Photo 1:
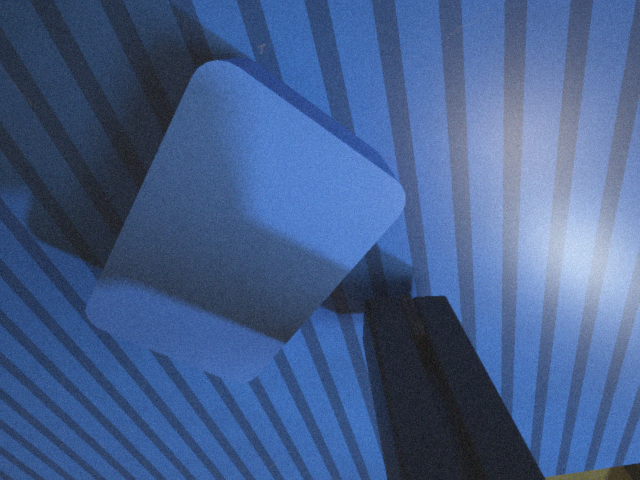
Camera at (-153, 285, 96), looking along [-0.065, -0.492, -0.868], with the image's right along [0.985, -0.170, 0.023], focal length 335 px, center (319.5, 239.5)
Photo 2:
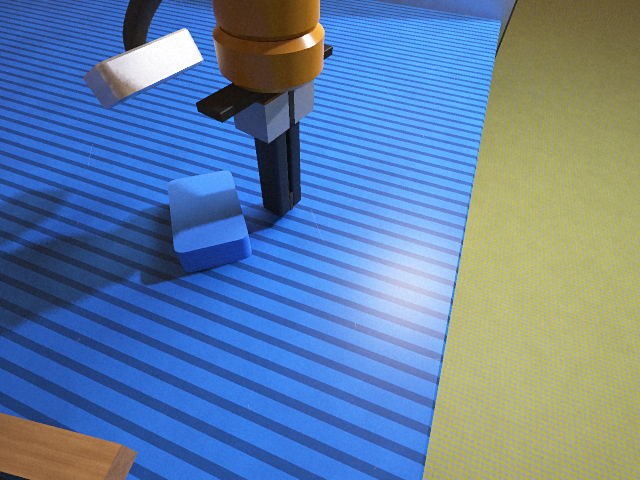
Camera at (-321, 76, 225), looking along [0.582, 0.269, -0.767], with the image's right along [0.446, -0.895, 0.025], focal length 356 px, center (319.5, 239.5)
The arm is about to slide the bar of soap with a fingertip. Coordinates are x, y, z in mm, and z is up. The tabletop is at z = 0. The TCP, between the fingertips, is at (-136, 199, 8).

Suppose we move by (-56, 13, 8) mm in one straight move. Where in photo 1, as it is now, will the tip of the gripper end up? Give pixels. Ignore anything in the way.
(233, 330)

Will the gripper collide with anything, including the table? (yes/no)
yes

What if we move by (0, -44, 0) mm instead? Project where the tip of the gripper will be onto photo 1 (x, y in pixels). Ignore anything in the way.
(407, 396)

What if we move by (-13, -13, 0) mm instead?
(367, 347)
